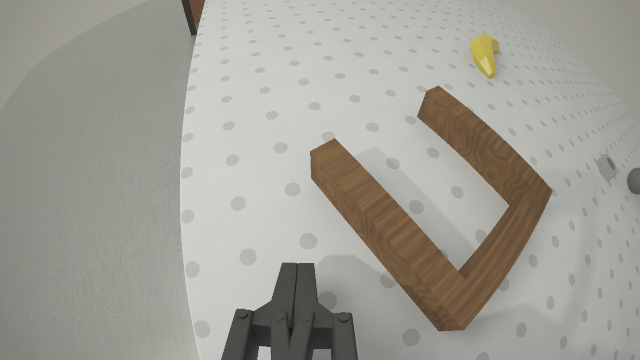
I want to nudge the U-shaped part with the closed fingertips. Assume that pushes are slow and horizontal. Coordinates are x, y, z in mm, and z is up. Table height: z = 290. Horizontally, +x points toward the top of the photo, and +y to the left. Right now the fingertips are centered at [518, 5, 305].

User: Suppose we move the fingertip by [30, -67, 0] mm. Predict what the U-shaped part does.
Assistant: It slides along with almost no turn.
